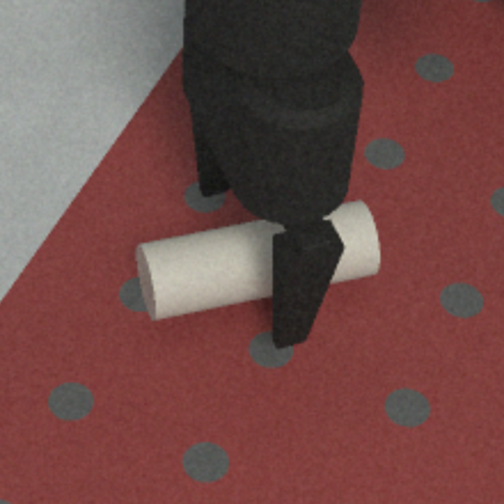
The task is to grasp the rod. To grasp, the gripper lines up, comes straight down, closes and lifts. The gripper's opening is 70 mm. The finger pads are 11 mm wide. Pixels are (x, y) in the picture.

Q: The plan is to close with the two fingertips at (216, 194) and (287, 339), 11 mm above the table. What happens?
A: It's held firmly, and lifts cleanly.
